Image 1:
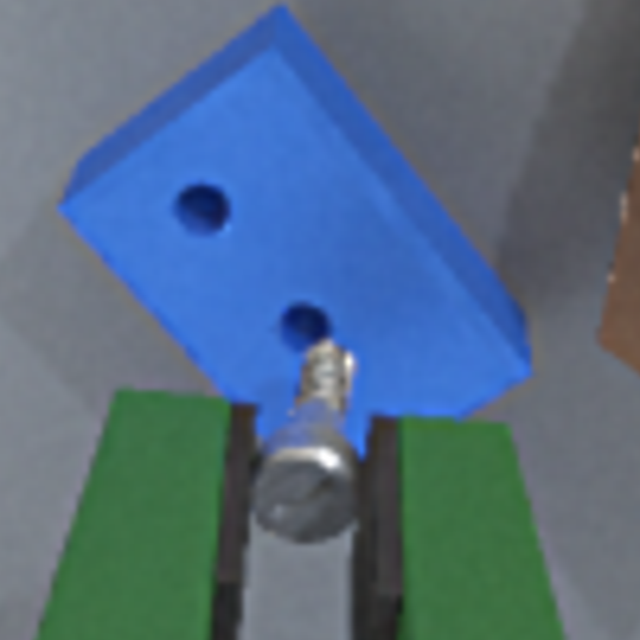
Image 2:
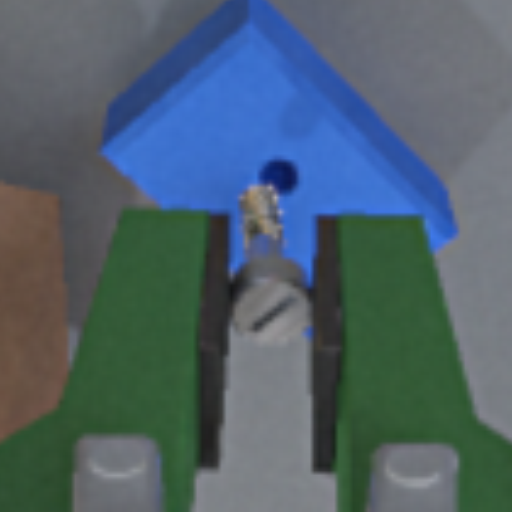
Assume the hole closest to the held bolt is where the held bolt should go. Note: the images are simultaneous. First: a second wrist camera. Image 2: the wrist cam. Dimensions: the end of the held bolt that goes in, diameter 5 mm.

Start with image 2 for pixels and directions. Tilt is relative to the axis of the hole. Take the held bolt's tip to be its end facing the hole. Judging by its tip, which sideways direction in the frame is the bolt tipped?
Left
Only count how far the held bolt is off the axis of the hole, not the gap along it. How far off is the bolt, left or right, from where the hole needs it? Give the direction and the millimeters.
2.7 mm left
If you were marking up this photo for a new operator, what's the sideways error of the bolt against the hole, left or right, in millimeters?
Left, 2.7 mm
